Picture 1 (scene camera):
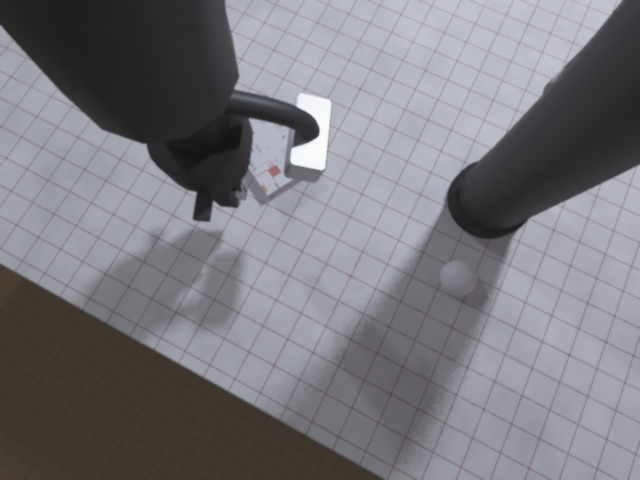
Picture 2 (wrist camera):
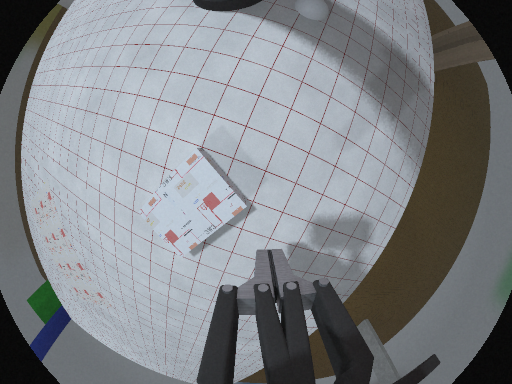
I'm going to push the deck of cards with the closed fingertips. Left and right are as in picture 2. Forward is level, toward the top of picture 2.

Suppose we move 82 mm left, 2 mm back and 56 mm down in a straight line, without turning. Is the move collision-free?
No
